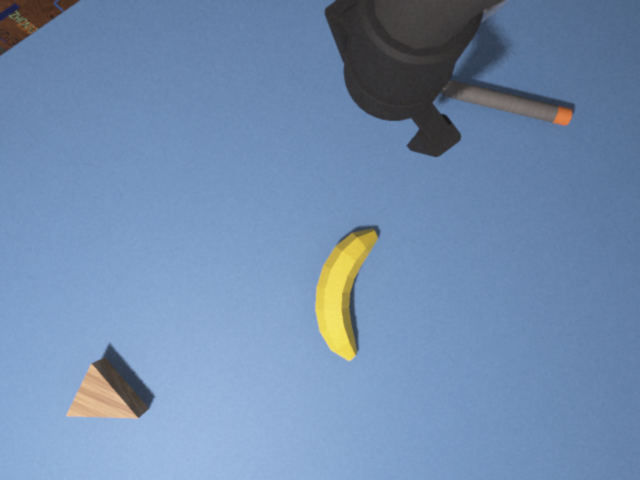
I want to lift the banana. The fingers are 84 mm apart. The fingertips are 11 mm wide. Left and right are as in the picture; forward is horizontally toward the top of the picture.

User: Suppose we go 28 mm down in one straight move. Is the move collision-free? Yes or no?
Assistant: Yes
